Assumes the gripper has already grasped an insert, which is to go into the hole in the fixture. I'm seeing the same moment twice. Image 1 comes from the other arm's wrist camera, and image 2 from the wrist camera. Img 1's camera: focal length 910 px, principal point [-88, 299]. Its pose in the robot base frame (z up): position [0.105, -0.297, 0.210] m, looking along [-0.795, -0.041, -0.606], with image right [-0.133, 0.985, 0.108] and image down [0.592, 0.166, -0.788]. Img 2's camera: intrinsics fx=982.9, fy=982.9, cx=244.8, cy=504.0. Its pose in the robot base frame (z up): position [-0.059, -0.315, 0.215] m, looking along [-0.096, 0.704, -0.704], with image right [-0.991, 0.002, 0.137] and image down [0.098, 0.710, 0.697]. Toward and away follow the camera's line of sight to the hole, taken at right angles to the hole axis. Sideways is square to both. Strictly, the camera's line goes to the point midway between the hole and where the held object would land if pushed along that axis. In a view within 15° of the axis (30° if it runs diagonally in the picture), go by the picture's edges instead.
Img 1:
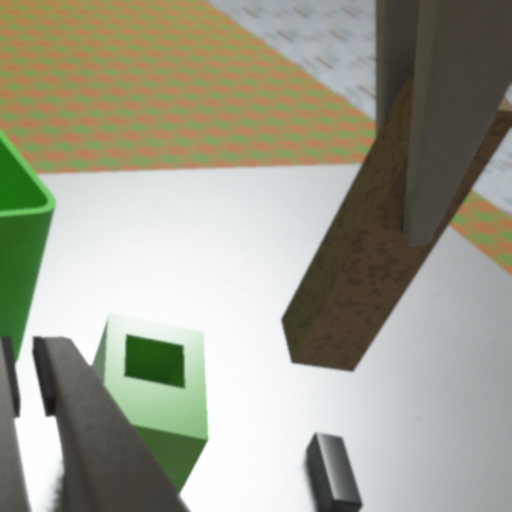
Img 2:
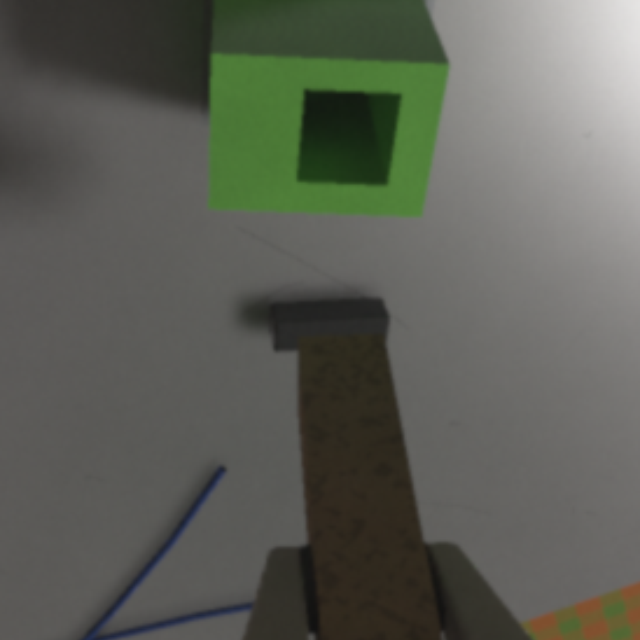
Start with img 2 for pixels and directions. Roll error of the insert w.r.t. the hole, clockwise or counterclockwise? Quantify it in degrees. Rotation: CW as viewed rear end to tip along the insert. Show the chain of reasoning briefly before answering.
Across its tip, its midline runs from [300, 369] to [377, 366]
Matched to the hole, that would run from [300, 366] to [377, 369]
So it's rolled about 4° counterclockwise
Answer: counterclockwise, 4°
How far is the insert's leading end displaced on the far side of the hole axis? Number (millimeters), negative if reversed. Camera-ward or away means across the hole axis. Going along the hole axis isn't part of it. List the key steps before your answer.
Img 2: tip at [339, 368], hole at [347, 139]
Img 1: tip at [314, 347], hole at [154, 360]
Let g be the gap along the axis, d the offset away from img 2's camera, and s the offset to the right in img 2
s ≈ -7.7 mm
In img 2 it looks 41.3 mm out along the axis: 0.42 g + 0.91 d + 0.04 s = 41.3
In img 1 it looks 19.6 mm out along the axis: 0.71 g + 0.34 d + 0.61 s = 19.6
Solving: g = 15.8 mm, d = 38.4 mm
Answer: 38.4
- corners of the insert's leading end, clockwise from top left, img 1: [282, 323], [336, 330], [349, 371], [291, 363]
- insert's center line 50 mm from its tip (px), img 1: [398, 203]
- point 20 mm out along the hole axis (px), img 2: [356, 191]
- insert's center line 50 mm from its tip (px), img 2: [362, 552]
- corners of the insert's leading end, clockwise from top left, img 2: [301, 337], [380, 334], [375, 397], [300, 399]
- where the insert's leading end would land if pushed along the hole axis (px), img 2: [333, 323]
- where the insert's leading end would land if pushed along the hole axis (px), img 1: [293, 383]
